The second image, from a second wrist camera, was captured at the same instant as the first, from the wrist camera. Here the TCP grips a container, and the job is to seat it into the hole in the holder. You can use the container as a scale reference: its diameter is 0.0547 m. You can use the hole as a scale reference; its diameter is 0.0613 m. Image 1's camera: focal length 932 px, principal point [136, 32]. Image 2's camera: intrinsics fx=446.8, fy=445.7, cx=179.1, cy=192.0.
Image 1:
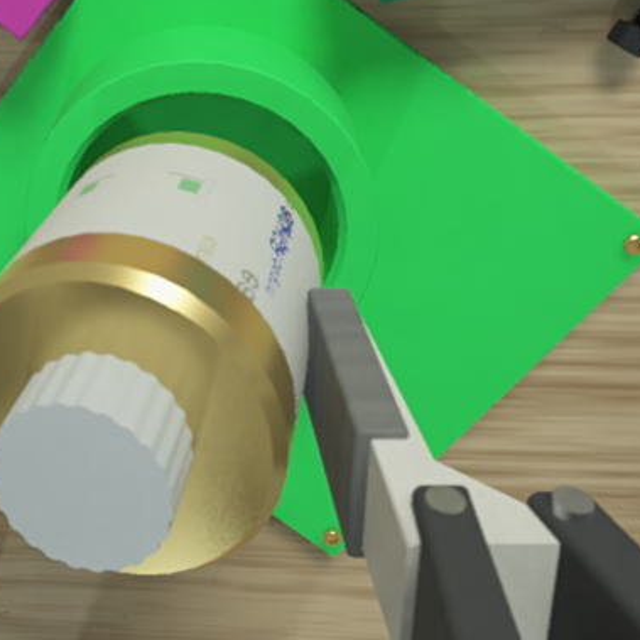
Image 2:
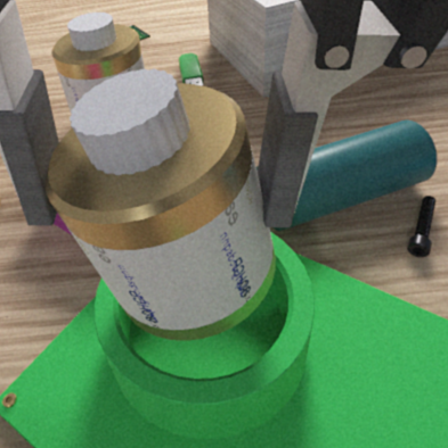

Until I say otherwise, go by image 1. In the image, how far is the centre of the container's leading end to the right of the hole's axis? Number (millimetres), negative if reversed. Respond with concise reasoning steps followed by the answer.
Leading end at [190, 252], hole at [198, 230]
Gap along the axis ≈ 12.3 mm
Pushed straight in, it lands at [193, 225]
Its miss has a component of 5.4 px left
Scale that way ≈ 4.55 px/mm
Offset = 5.4 / 4.55 = 1.2 mm
Answer: -1.2
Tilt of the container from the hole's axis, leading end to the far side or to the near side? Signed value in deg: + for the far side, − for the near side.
-1
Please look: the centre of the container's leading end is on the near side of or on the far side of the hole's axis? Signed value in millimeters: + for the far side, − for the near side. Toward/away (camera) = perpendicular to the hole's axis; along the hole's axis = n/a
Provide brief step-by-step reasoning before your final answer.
Image 1: leading end at [190, 252], hole at [198, 230]
Image 2: leading end at [195, 269], hole at [201, 292]
Let g be the gap along the axis, d the offset away from image 1's camera, and s the offset to the right in image 1
s ≈ -1.2 mm
In image 1 it looks 4.6 mm out along the axis: 0.45 g + 0.89 d + 0.01 s = 4.6
In image 2 it looks 8.1 mm out along the axis: 0.56 g - 0.82 d - 0.13 s = 8.1
Solving: g = 12.5 mm, d = -1.1 mm
Answer: -1.1
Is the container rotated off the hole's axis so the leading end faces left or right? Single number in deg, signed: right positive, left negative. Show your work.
Leading end at [190, 252]
50 mm back along its center line: [119, 401]
If it were straight, that would be at [174, 407]
The difference has a component of 55.1 px left
At about 6.37 px/mm, that's 55.1 / 6.37 = 8.6 mm
Its rear end leans asin(8.6 / 50) = 10° that way, so its leading end points right
Answer: 10
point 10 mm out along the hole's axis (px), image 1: [196, 252]
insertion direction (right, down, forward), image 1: [0.11, -0.26, 0.96]
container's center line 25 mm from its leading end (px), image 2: [174, 221]
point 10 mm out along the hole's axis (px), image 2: [199, 275]
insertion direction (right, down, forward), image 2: [0.11, 0.73, 0.68]
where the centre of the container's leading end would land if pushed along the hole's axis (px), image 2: [198, 289]
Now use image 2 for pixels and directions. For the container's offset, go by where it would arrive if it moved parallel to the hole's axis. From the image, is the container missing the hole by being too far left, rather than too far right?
Yes
